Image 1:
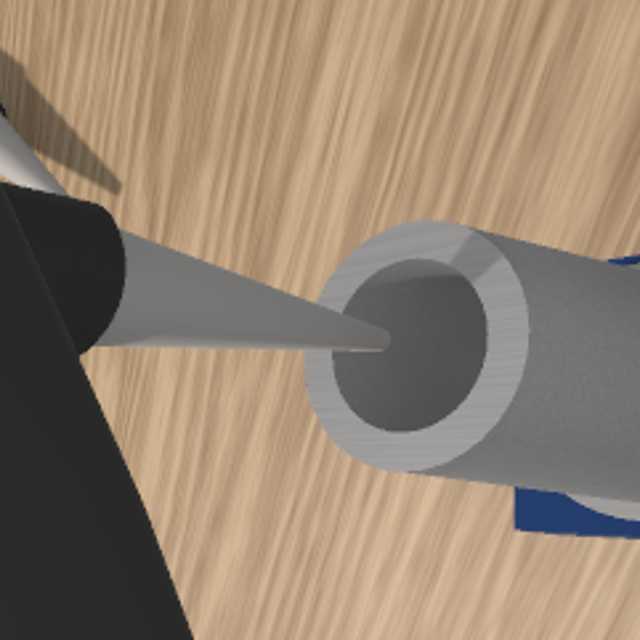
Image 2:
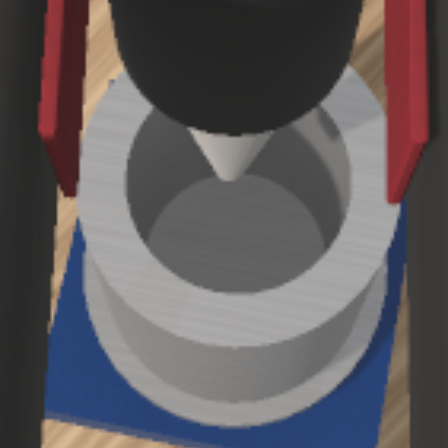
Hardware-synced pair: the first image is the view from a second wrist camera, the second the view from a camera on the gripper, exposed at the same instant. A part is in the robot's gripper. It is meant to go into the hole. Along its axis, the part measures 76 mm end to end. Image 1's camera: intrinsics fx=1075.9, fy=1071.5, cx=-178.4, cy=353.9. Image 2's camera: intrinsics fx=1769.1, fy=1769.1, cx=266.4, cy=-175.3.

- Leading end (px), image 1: x=380, y=340
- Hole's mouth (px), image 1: x=404, y=345
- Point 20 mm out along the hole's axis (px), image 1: x=248, y=315
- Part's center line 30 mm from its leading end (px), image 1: x=136, y=293
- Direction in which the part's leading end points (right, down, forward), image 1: [0.92, 0.14, 0.37]
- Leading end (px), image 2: x=230, y=167
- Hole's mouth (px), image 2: x=238, y=178
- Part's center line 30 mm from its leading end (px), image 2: x=234, y=51
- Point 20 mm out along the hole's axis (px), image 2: x=241, y=110
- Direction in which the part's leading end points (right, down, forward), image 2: [-0.03, 0.41, 0.91]
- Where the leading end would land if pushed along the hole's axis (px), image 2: x=229, y=174
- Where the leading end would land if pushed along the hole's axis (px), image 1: x=397, y=343

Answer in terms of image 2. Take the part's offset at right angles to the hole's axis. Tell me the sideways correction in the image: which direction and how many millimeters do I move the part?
Right, 1 mm

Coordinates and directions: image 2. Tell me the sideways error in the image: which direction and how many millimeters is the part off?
Left, 1 mm
